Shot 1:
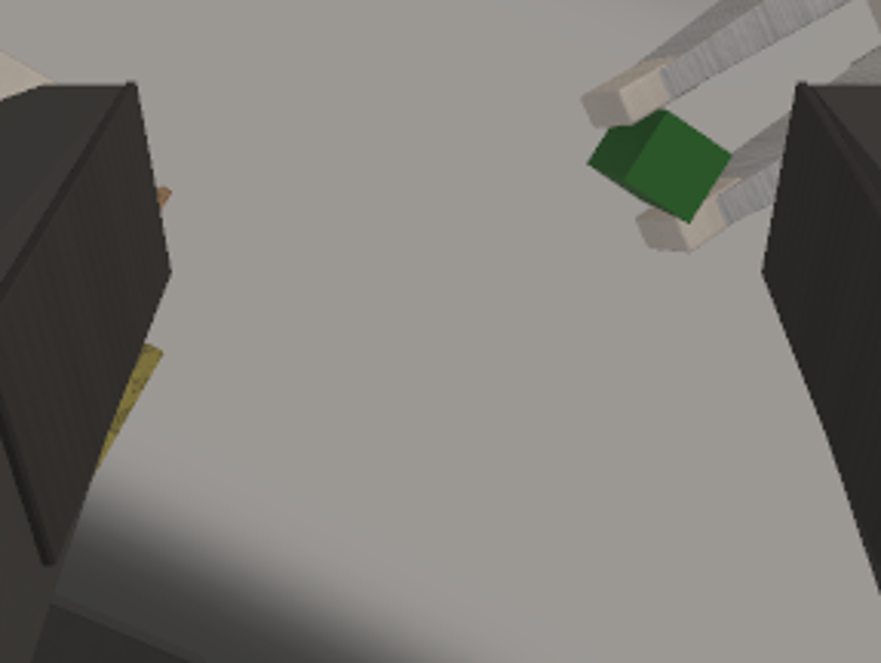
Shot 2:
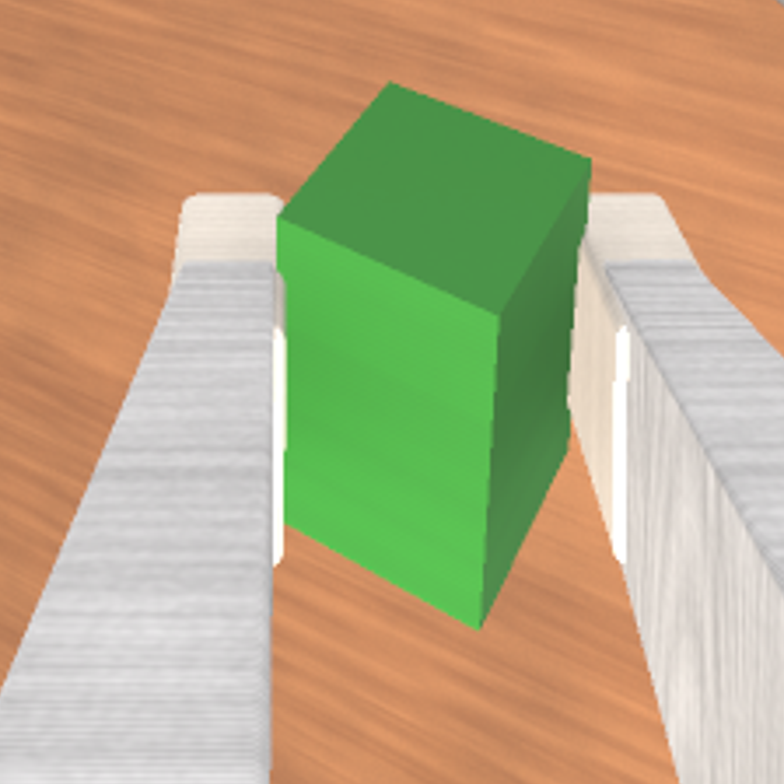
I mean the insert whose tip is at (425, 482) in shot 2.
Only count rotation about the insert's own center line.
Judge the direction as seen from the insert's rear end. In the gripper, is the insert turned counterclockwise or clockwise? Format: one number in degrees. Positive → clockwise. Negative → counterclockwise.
31
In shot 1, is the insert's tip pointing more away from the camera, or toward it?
Toward
